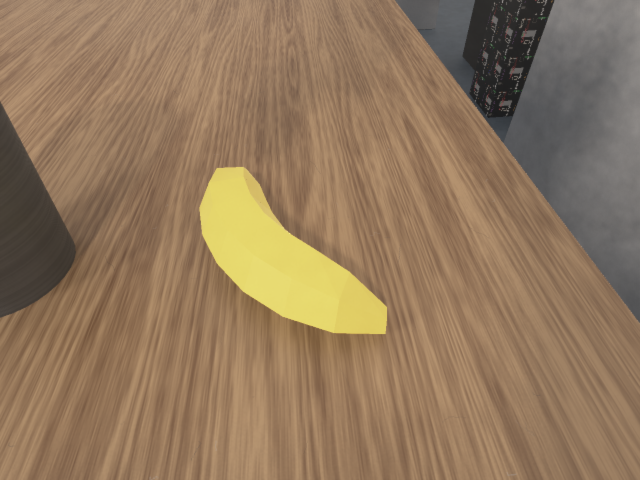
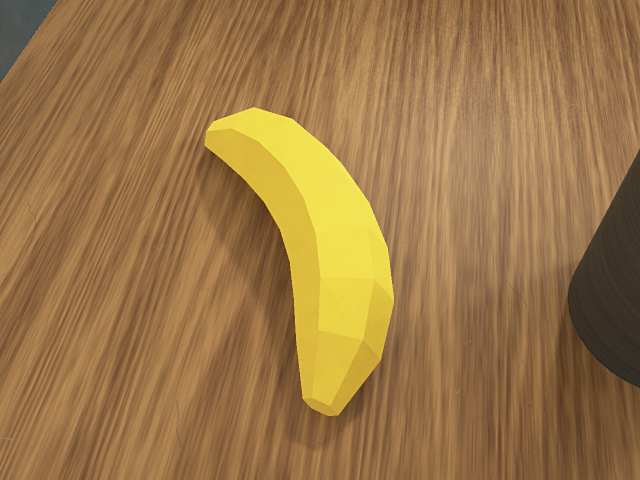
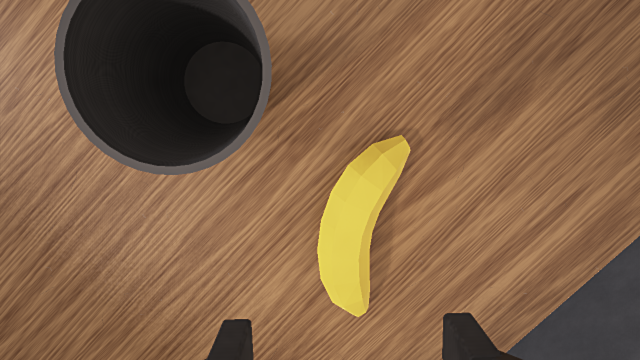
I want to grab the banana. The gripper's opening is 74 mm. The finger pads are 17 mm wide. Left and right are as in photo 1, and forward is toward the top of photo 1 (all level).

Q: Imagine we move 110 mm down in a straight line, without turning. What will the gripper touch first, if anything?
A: Nothing
